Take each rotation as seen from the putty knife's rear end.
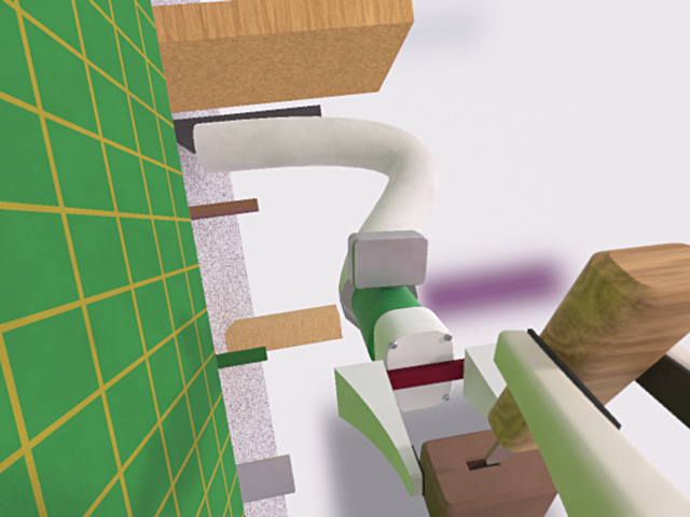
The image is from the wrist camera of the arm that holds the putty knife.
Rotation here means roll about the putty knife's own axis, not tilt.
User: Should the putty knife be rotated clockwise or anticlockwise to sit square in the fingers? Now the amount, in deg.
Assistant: 9 degrees clockwise
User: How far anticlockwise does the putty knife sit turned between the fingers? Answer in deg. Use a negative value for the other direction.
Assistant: 9
